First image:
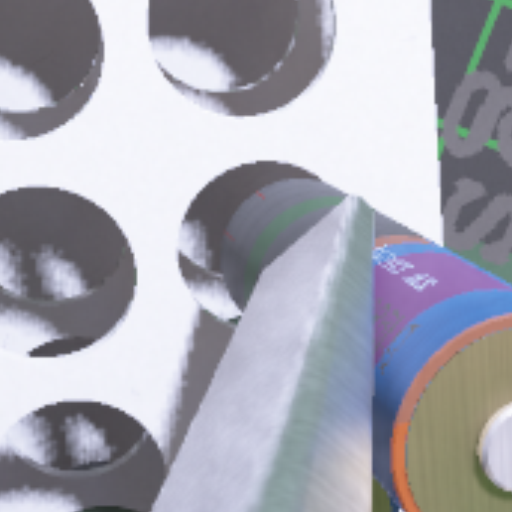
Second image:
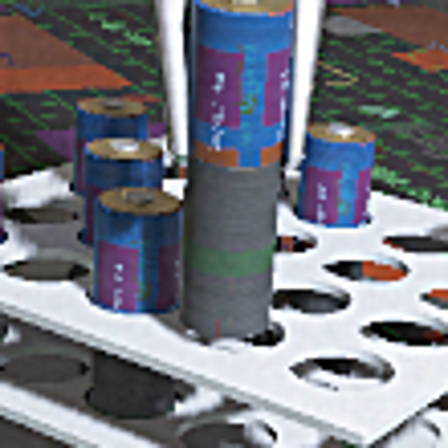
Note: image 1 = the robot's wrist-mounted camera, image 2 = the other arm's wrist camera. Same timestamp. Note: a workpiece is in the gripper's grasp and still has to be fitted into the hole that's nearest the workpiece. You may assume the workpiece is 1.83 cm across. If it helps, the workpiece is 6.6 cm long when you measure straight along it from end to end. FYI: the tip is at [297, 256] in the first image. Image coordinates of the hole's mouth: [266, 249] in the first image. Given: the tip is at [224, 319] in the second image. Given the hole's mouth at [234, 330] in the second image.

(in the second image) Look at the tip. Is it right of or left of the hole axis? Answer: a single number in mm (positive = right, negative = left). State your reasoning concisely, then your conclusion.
Tip at [224, 319], hole at [234, 330]
Gap along the axis ≈ 3.3 mm
Pushed straight in, it lands at [223, 334]
Its miss has a component of 10.7 px left
Scale that way ≈ 4.95 px/mm
Offset = 10.7 / 4.95 = 2.2 mm
Answer: -2.2
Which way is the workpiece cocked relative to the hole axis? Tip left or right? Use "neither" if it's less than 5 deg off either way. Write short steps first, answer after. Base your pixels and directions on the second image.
Tip at [224, 319]
50 mm back along its center line: [238, 80]
If it were straight, that would be at [240, 73]
The difference has a component of 1.0 px left
At about 5.41 px/mm, that's 1.0 / 5.41 = 0.2 mm
Its tail end leans asin(0.2 / 50) = 0° that way
Answer: neither
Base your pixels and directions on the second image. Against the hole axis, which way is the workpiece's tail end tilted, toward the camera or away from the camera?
toward
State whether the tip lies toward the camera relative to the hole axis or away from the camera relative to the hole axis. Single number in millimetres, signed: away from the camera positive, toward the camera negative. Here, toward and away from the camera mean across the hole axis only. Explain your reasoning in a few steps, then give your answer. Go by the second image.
The second image: tip at [224, 319], hole at [234, 330]
The first image: tip at [297, 256], hole at [266, 249]
Let g be the gap along the axis, d the offset away from the second image's camera, and s the offset to the right in the second image
s ≈ -2.2 mm
In the second image it looks 2.1 mm out along the axis: 0.92 g + 0.4 d = 2.1
In the first image it looks 2.7 mm across the axis (right is positive): -0.98 d - 0.2 s = 2.7
Solving: g = 3.3 mm, d = -2.3 mm
Answer: -2.3
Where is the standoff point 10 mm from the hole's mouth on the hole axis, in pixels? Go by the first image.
[279, 271]
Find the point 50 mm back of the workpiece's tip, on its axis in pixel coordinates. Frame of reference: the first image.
[444, 380]
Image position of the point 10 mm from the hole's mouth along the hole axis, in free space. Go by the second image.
[237, 284]
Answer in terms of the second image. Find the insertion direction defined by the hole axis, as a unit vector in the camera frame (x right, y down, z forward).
[-0.09, 0.91, 0.41]
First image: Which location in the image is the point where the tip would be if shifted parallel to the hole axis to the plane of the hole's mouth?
[293, 249]
